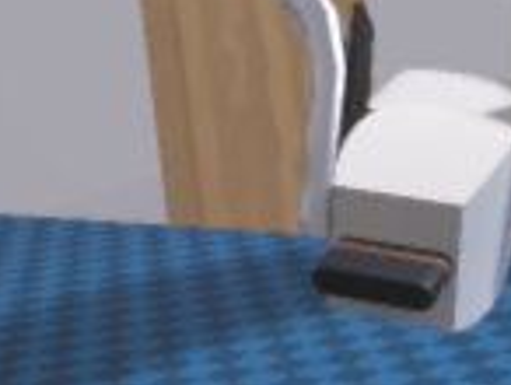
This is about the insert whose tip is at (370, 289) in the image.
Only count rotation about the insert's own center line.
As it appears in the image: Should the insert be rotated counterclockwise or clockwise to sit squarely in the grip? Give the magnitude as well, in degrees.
12.0° counterclockwise

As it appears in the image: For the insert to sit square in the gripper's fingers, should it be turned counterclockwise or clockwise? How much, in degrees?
12.0° counterclockwise

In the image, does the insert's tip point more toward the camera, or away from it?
Toward
